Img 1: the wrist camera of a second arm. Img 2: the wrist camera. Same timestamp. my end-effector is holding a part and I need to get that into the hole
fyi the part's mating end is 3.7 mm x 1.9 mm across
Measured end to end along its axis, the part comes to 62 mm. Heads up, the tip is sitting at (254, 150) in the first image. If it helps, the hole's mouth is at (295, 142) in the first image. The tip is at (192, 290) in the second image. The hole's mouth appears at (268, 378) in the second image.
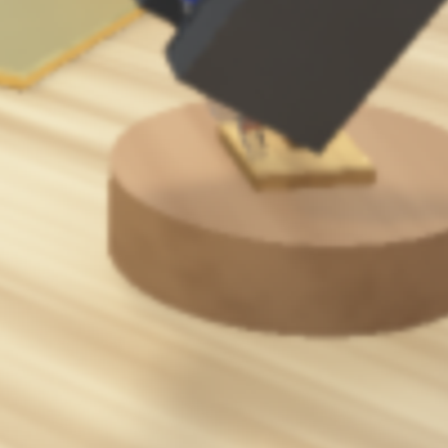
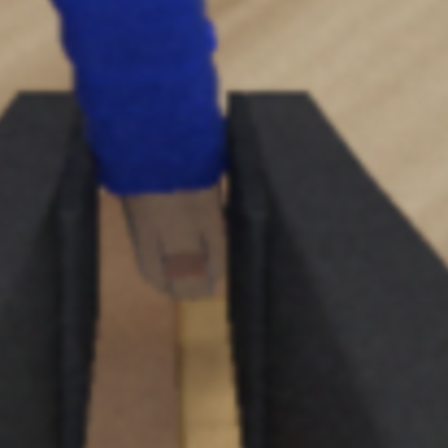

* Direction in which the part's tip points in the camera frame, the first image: [0.25, 0.79, 0.56]
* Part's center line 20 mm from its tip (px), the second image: (167, 172)
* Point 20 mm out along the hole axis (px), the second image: (311, 348)
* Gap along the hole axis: 2.3 mm
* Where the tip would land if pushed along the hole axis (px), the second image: (188, 295)
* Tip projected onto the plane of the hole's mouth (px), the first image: (253, 169)

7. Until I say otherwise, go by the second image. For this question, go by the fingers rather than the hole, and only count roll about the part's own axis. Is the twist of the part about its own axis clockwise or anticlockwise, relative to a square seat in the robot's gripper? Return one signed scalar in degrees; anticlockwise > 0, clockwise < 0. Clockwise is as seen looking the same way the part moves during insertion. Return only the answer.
1

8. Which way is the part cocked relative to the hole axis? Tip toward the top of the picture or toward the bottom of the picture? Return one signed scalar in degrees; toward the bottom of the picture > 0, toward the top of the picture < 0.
17

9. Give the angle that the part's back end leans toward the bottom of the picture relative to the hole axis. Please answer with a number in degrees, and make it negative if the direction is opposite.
-17

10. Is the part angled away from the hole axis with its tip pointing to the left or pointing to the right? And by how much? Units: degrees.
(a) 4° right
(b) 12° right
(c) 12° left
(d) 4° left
b

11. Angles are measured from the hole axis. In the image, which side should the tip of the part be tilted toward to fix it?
Left

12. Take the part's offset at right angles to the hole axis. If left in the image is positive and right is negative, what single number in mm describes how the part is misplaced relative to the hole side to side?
+7.0 mm

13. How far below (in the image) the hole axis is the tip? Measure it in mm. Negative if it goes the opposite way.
-6.8

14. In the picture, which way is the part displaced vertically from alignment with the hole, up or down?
Up
